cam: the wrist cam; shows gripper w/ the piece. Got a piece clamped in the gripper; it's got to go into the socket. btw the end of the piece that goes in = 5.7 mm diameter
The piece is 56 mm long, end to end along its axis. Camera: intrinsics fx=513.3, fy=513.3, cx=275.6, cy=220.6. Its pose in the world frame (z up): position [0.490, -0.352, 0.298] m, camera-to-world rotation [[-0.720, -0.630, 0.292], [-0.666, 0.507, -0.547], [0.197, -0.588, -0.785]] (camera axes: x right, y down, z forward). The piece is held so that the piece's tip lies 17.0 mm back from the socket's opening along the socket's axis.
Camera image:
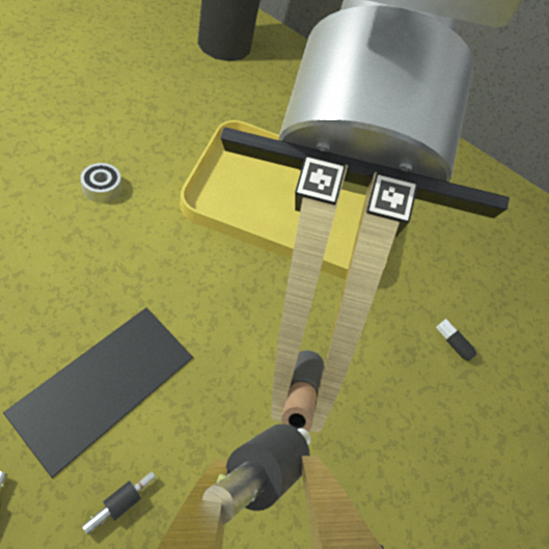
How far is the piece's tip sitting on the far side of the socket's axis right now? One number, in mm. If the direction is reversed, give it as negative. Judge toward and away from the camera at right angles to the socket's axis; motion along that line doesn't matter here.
-6.2
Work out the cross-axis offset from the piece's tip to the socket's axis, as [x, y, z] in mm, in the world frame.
[-0.3, 4.1, -5.3]
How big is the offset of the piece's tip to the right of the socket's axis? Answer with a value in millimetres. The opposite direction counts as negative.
2.8
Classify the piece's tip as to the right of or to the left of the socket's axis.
Right
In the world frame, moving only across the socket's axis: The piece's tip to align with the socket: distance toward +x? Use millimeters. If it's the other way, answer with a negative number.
-0.3
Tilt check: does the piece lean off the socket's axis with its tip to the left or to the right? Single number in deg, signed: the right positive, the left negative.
17
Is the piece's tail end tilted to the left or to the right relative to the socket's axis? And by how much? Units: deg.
17° left
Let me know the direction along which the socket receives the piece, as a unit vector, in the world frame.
[0.31, -0.74, -0.59]
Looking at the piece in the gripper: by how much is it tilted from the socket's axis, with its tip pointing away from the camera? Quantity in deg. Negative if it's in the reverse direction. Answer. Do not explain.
17
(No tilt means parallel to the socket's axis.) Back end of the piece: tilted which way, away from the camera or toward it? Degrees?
Toward the camera, 17°
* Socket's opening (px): (297, 421)
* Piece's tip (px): (302, 437)
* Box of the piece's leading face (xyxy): [294, 428, 310, 447]
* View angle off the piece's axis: 25°
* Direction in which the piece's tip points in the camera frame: [0.38, 0.12, 0.92]
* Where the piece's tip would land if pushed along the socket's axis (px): (307, 407)
